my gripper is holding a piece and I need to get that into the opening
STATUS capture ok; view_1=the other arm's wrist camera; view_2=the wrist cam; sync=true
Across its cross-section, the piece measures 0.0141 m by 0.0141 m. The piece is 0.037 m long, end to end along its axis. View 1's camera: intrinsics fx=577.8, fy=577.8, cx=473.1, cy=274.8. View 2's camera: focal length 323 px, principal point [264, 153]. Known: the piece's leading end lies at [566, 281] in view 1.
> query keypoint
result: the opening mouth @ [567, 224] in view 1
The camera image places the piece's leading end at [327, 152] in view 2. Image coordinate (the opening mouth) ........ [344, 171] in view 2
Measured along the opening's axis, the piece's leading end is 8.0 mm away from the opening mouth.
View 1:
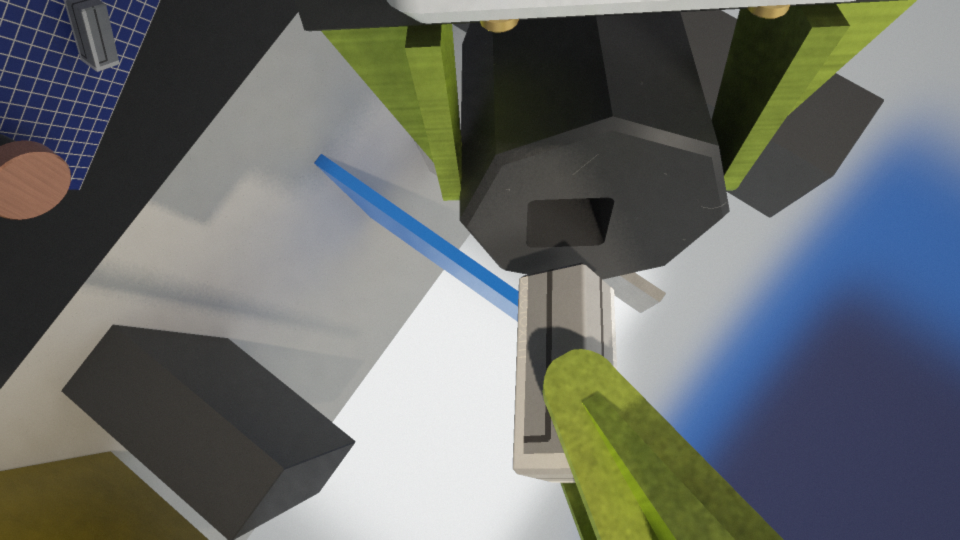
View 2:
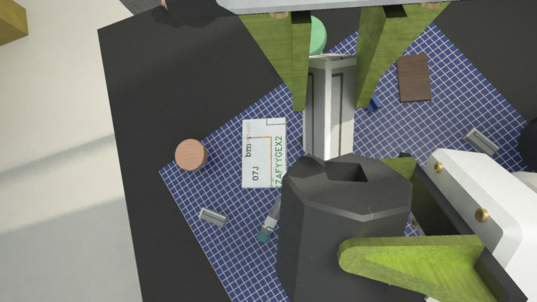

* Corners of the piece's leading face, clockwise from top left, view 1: [523, 275], [582, 262], [609, 286], [553, 297]
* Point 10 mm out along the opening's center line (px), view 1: [572, 269]
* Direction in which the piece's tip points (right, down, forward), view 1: [0.06, -0.91, 0.41]
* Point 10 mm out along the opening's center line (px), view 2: [348, 149]
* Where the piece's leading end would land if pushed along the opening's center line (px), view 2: [324, 169]
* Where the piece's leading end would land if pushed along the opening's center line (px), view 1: [563, 247]

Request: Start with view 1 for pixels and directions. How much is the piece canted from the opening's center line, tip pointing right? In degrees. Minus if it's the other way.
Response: +5

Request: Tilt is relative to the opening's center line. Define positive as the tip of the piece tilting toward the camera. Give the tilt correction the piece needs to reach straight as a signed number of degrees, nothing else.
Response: -5

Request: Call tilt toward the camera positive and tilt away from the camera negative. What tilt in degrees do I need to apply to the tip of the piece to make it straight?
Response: -5°

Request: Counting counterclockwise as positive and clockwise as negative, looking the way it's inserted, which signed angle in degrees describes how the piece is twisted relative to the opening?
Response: 32°

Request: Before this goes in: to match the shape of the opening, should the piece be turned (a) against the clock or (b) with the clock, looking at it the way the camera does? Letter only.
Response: b

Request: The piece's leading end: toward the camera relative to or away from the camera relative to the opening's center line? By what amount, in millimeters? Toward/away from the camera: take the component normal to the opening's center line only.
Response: Away, 8.0 mm

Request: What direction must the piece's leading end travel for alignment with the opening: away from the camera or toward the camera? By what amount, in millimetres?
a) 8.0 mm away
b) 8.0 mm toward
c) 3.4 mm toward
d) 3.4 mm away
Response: b

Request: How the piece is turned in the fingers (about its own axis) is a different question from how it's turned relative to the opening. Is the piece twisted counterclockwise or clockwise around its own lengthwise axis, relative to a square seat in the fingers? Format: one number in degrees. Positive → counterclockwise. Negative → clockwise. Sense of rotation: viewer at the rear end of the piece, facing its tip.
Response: +32
